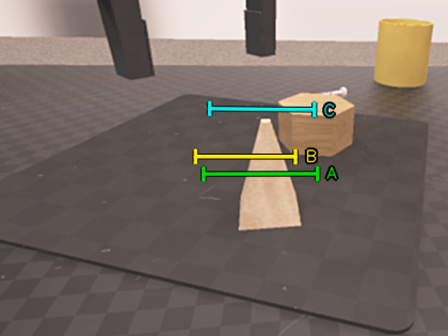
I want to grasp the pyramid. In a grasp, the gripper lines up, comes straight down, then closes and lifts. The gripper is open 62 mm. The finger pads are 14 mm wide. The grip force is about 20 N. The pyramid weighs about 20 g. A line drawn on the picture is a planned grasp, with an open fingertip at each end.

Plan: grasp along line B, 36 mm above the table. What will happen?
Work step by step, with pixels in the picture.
Open fingertips: (195, 156) and (295, 156)
Way in: clear.
The fingers overlap it by 27 mm from their tips.
Width at the pads: 19 mm
Once gripped, the pads press on it about 15° from head-on.
Weight: about 20 g
Center of mass: (268, 186), 5 mm horizontally from the middle of where it's gripped
The pads can hold that.
Answer: It's held firmly, and lifts cleanly.
